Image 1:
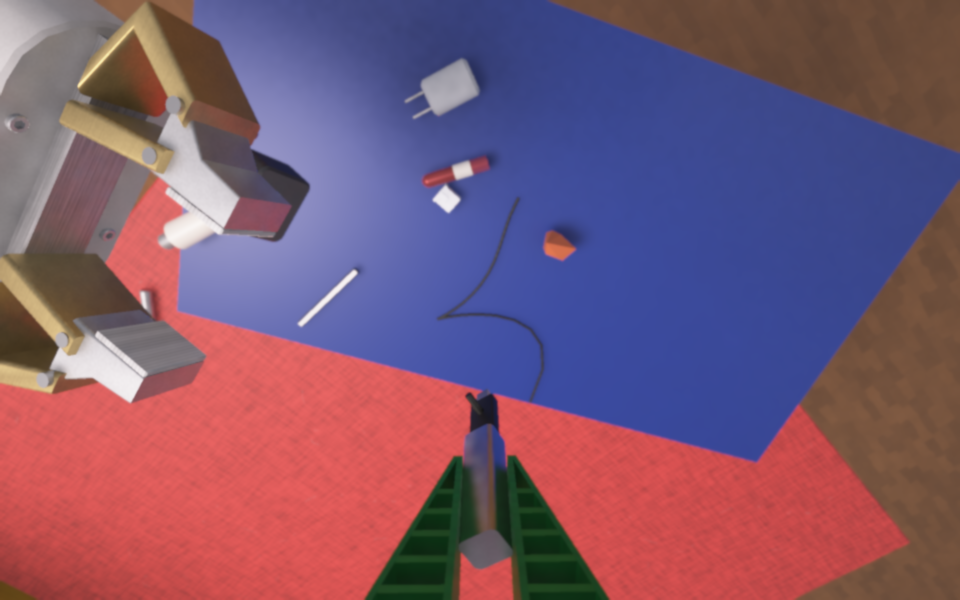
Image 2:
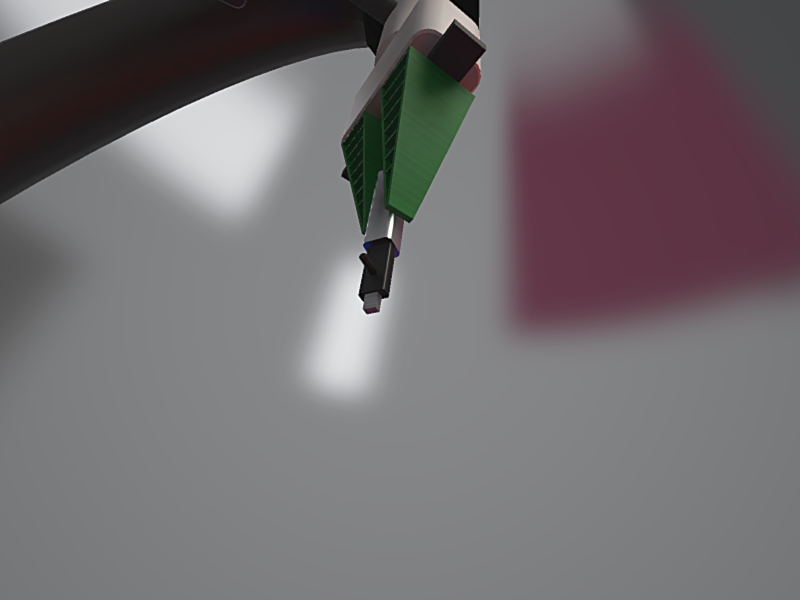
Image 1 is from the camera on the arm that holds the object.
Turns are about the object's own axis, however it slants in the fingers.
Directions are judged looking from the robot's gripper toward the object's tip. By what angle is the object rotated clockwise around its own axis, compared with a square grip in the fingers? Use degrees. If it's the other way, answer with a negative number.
-31
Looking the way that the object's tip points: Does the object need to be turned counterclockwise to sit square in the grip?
No
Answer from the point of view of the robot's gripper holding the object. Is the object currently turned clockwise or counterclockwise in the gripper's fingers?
Counterclockwise
